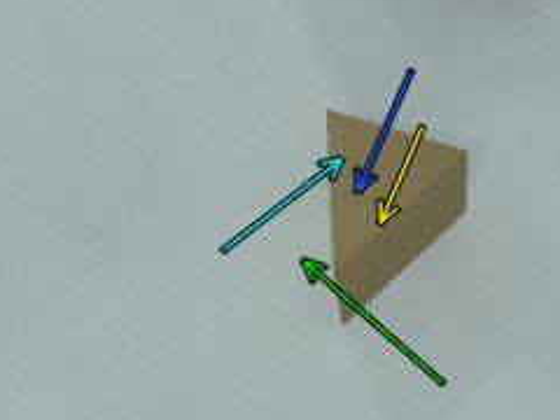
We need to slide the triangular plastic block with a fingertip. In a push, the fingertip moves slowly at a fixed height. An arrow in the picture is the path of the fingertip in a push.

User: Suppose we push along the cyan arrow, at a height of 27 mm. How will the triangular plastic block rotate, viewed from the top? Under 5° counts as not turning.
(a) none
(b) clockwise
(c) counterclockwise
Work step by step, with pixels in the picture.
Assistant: The push goes from [223, 250] to [341, 159].
In the picture, it goes mostly right.
The center of mass is at [378, 206]. Projected to the push's height, it's at [377, 185].
The push's line passes above the center of mass.
Pushing right, above the center of mass, turns it clockwise.
Answer: b
